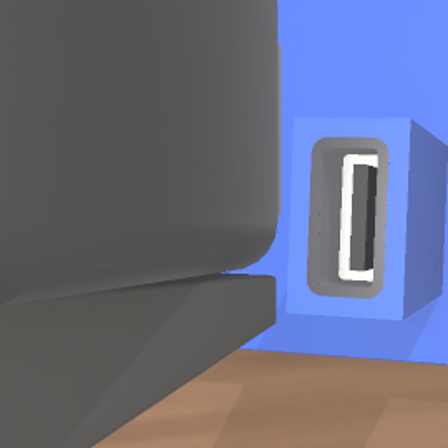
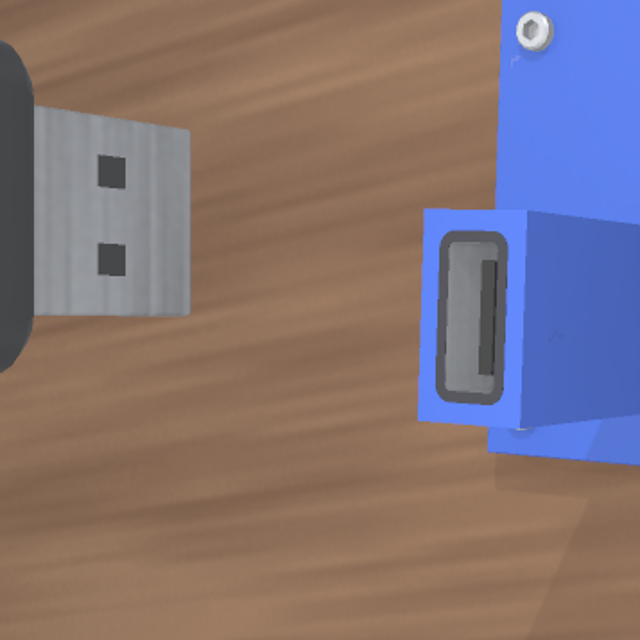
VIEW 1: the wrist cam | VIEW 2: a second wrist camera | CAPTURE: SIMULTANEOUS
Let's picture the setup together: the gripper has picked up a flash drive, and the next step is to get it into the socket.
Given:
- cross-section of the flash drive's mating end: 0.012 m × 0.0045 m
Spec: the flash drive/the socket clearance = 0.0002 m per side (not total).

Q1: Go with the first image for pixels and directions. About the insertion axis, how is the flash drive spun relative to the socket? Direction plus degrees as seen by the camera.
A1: CCW 2°

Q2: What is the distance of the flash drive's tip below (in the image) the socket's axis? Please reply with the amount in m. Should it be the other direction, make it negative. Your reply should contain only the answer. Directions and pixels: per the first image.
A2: -0.0060

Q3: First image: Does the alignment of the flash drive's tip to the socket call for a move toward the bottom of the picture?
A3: yes
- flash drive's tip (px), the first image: (250, 130)
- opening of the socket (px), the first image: (347, 217)
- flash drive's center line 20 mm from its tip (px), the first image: (165, 104)
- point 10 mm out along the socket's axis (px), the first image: (328, 216)
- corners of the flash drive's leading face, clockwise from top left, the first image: (218, 46), (281, 43), (281, 216), (218, 216)
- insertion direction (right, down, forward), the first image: [0.34, 0.00, 0.94]
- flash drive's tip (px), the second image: (167, 223)
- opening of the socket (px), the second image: (471, 317)
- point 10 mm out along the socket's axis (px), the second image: (384, 316)
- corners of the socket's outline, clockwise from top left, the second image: (449, 241), (498, 242), (493, 393), (444, 390)
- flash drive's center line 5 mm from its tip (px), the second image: (95, 217)
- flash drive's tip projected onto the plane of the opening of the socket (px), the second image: (445, 245)
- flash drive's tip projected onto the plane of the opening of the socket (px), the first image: (317, 151)

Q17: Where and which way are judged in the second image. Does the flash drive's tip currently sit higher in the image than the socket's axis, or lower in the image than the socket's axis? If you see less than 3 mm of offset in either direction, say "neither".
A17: higher
